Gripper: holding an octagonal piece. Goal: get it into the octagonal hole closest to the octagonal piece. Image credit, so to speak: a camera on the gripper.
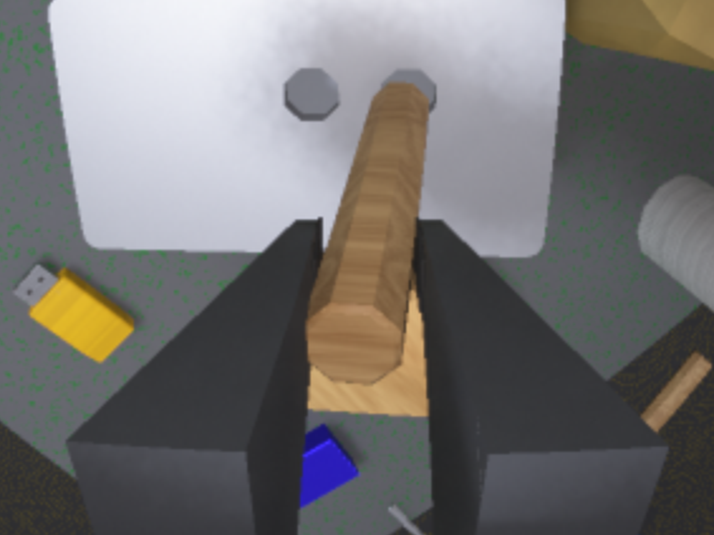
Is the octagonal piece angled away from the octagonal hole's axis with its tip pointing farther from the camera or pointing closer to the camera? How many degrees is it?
Closer, 2°
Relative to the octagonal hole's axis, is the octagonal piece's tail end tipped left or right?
Left
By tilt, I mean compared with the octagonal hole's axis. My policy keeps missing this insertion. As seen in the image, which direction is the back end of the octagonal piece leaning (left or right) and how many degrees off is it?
Left, 5 degrees
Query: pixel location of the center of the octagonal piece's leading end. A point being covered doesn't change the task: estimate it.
x=400, y=107
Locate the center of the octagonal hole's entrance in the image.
x=408, y=95
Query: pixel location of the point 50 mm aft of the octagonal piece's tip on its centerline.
x=380, y=211
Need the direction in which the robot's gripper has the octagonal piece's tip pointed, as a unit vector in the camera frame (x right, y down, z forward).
[0.19, -0.51, 0.84]
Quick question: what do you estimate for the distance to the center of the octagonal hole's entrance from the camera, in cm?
17.7 cm
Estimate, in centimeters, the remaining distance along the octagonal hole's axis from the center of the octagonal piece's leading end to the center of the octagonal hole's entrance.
0.92 cm
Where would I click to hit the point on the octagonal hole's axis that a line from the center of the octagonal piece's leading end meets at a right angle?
x=409, y=107
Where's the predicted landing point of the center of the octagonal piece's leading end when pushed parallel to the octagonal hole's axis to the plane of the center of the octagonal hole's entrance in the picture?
x=400, y=96
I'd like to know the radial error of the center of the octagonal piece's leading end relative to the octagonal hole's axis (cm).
0.19 cm
